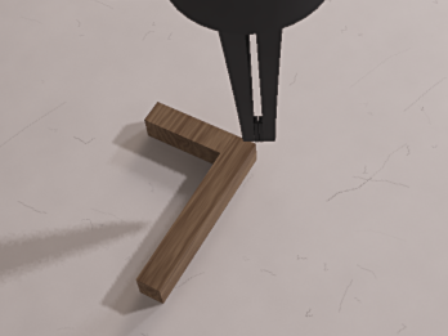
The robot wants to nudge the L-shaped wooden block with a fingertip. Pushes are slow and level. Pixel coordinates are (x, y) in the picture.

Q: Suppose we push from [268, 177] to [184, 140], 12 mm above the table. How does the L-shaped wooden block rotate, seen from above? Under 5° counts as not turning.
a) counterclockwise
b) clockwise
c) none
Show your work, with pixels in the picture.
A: In the picture, it goes mostly left.
The center of mass is at [196, 188].
The push's line passes above the center of mass.
Pushing left, above the center of mass, turns it counterclockwise.
Answer: a
